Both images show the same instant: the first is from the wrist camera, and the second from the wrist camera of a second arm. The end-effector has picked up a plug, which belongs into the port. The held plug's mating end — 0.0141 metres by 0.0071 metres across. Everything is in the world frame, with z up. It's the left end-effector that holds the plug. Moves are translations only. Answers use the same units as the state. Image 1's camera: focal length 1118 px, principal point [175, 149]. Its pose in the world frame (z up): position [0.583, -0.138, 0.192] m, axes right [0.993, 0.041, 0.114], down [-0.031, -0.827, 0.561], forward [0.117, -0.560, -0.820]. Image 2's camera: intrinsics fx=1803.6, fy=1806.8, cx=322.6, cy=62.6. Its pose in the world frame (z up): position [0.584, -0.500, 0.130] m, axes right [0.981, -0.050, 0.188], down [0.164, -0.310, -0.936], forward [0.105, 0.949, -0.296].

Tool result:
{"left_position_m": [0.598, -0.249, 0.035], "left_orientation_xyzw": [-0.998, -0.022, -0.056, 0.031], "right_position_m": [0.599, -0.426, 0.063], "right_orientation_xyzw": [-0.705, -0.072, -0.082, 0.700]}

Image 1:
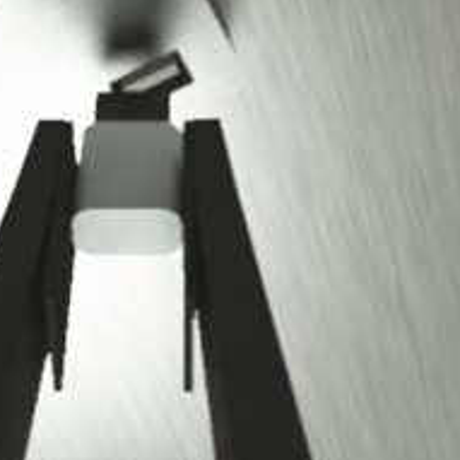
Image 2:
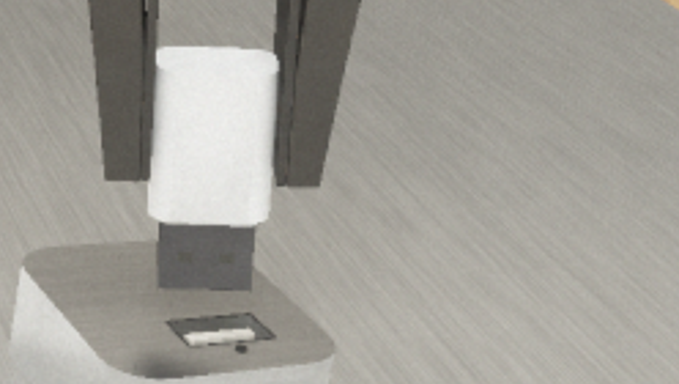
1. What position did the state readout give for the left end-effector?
[0.598, -0.249, 0.035]
